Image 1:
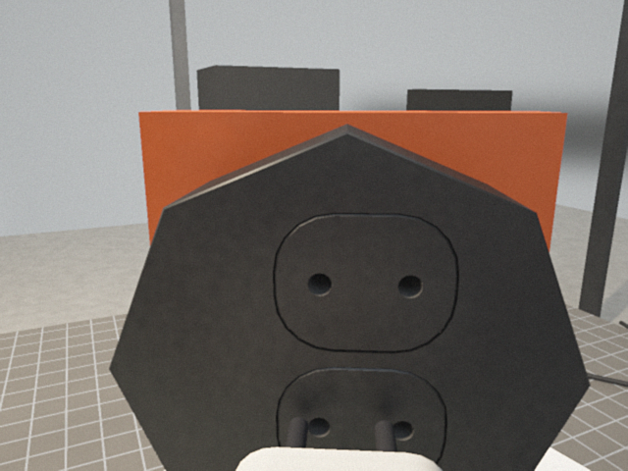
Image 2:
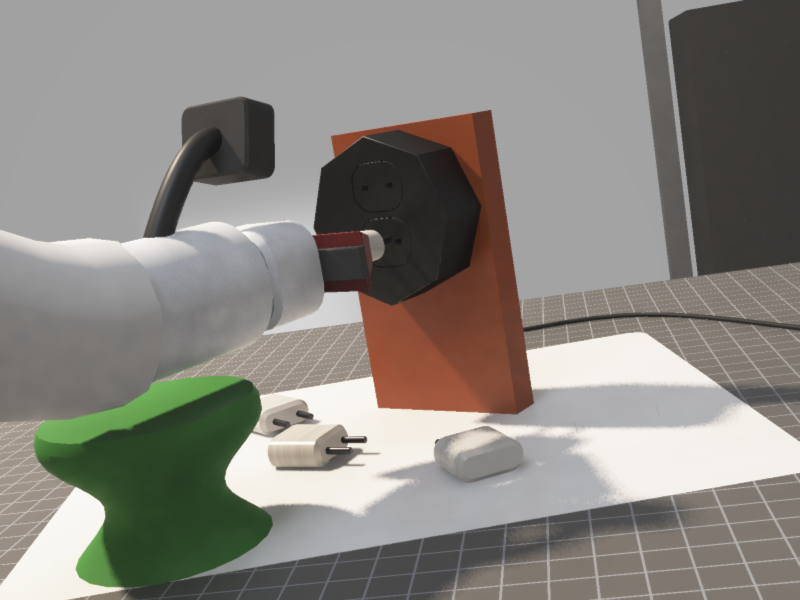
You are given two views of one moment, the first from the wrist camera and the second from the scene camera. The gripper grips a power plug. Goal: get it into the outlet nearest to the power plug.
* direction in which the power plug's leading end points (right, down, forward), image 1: [0.06, -0.26, 0.96]
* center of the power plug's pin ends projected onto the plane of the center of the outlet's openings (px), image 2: [379, 239]
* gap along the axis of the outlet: 2.3 mm
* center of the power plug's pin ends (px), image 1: [341, 425]
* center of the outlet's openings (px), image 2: [386, 242]
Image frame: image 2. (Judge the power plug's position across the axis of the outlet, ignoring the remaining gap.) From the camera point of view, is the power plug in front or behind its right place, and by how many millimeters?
Behind, 3.9 mm
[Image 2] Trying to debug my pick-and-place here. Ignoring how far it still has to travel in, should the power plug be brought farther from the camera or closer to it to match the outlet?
Closer
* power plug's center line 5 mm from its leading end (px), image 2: [372, 241]
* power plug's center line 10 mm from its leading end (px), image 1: [340, 456]
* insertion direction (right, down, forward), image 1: [0.06, -0.26, 0.96]
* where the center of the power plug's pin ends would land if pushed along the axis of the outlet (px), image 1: [341, 419]
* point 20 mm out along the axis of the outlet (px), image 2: [366, 248]
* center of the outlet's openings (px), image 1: [360, 429]
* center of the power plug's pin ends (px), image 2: [377, 240]
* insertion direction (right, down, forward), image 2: [0.58, -0.23, 0.78]
